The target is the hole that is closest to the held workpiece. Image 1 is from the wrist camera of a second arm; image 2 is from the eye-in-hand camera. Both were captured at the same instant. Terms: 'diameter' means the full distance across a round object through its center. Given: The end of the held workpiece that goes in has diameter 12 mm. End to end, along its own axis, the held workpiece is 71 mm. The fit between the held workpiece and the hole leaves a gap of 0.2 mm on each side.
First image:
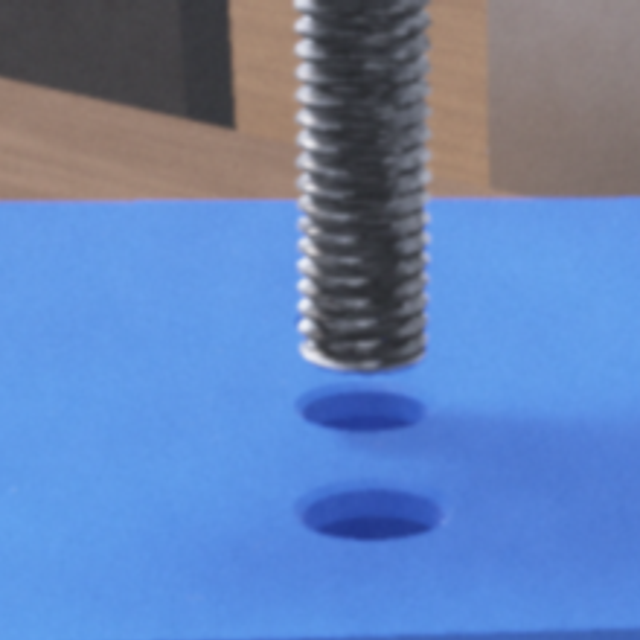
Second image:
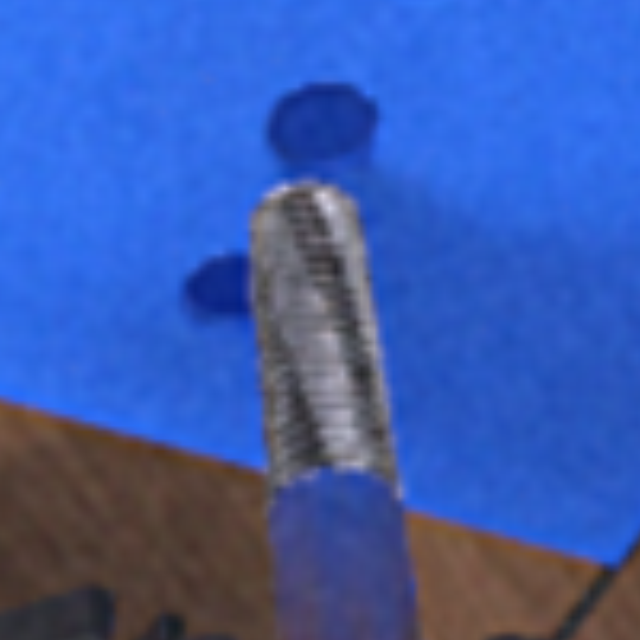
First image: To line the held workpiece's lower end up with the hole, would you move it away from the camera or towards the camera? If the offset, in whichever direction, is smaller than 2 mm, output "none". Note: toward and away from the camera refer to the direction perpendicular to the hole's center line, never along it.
away

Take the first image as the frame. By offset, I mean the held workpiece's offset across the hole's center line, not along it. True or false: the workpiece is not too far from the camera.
True
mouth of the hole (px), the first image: (366, 405)
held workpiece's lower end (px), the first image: (364, 355)
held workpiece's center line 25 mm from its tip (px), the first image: (363, 80)
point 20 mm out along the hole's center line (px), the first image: (360, 199)
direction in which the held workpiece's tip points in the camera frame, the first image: [-0.06, 0.87, 0.49]
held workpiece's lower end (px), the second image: (305, 221)
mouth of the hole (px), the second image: (325, 133)
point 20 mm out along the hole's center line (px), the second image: (339, 259)
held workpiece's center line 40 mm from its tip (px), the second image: (338, 538)
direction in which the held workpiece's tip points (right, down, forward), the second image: [-0.02, -0.53, 0.85]
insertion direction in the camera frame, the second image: [0.00, -0.51, 0.86]
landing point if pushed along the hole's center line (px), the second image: (301, 177)
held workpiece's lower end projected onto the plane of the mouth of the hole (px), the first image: (366, 429)
